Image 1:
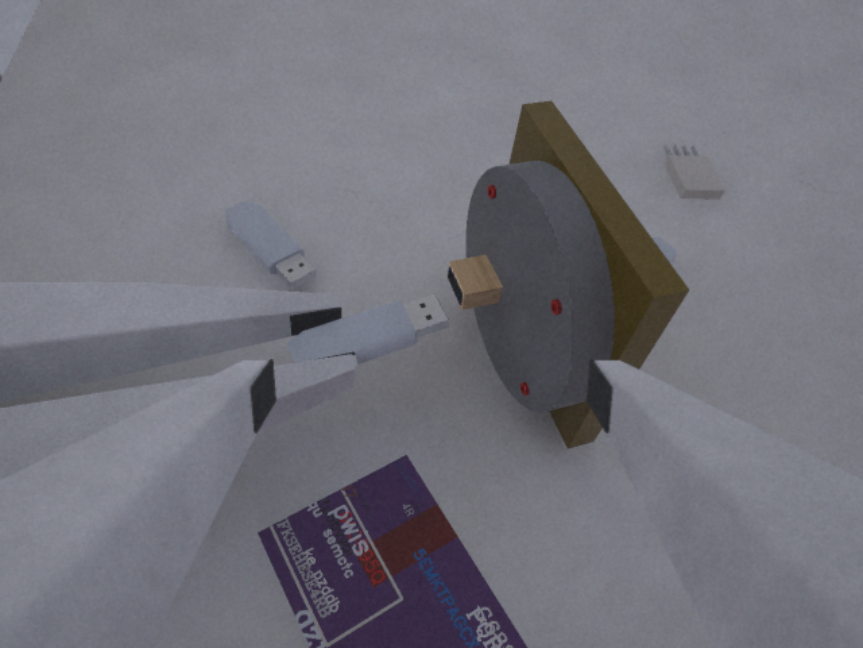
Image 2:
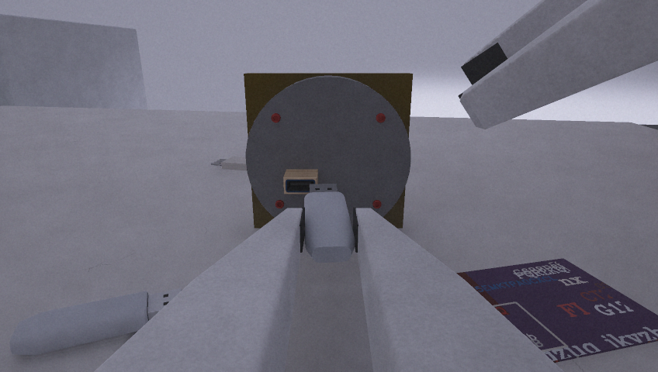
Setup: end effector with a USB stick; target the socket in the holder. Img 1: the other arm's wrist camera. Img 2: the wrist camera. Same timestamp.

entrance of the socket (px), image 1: (455, 285)
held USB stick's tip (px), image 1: (441, 310)
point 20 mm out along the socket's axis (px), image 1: (400, 296)
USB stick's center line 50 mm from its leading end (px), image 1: (297, 358)
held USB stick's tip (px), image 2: (322, 188)
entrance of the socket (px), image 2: (300, 186)
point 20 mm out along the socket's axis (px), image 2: (297, 201)
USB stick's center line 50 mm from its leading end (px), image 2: (331, 251)
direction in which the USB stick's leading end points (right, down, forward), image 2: [-0.07, -0.42, 0.91]
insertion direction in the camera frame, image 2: [0.00, -0.32, 0.95]
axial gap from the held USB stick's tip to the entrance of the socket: 8.8 mm
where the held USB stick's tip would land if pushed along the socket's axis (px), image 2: (323, 182)
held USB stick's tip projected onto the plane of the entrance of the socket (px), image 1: (466, 305)

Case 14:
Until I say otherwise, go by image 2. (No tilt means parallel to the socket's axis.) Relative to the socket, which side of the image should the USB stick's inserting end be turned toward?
Right

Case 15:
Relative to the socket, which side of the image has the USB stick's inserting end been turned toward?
Left

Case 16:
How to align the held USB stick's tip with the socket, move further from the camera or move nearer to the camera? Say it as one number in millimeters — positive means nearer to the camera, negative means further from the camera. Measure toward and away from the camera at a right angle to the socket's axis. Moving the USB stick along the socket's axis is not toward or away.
-3.4

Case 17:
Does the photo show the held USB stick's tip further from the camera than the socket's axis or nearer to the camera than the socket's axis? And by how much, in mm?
nearer, 3.4 mm
